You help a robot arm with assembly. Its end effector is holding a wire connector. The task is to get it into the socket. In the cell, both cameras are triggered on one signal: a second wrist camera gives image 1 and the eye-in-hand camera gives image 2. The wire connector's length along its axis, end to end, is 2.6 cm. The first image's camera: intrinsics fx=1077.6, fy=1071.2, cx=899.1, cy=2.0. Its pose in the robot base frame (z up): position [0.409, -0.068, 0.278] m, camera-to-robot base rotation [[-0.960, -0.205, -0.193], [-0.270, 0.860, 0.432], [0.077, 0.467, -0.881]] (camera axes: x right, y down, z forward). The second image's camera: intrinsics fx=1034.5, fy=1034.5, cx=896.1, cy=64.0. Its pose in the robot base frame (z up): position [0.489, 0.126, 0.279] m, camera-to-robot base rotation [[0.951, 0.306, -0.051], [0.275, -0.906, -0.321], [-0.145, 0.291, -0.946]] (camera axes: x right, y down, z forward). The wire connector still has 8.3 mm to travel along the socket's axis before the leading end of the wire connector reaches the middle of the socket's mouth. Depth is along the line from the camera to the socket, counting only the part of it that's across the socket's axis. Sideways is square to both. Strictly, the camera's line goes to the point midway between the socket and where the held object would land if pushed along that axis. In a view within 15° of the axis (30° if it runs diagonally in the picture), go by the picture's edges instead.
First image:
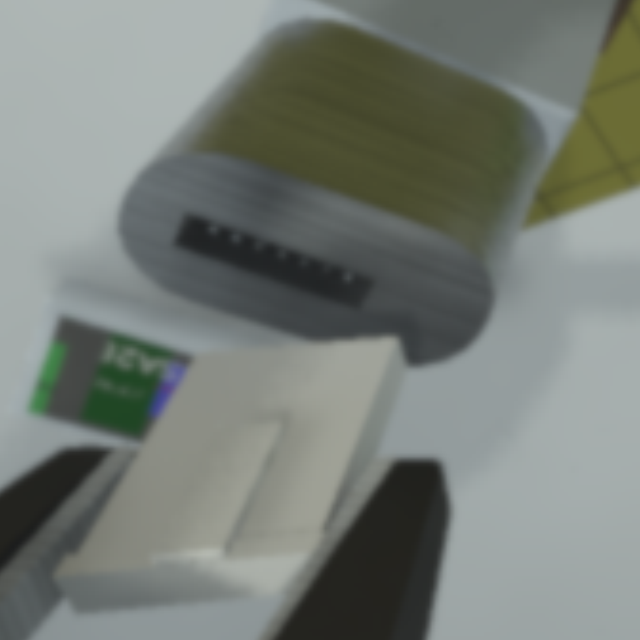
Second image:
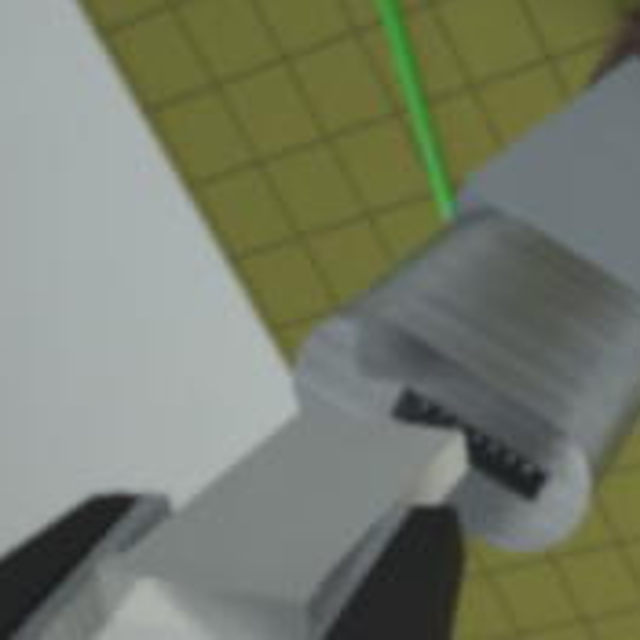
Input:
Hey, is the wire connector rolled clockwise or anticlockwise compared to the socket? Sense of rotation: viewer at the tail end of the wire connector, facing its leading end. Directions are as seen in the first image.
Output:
anticlockwise
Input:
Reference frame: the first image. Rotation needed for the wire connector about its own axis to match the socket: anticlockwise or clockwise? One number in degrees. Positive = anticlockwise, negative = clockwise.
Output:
-31.7
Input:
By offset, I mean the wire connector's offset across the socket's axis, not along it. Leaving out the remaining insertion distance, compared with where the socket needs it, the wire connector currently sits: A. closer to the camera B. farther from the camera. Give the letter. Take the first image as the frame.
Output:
B
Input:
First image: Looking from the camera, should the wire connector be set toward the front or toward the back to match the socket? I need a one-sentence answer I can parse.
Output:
It should be set toward the front.
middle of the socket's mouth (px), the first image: (275, 262)
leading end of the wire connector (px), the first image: (305, 358)
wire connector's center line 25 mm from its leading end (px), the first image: (202, 575)
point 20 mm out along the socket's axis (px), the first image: (185, 403)
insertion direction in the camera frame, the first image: [-0.08, -0.47, 0.88]
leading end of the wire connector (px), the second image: (385, 437)
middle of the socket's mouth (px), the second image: (469, 445)
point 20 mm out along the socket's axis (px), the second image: (368, 566)
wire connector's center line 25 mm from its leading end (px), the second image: (209, 603)
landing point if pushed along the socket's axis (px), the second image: (426, 395)
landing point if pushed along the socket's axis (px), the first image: (334, 304)
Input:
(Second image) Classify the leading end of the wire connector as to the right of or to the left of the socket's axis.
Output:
left
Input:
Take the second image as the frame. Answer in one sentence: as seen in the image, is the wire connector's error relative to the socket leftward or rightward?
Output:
Its error is leftward.
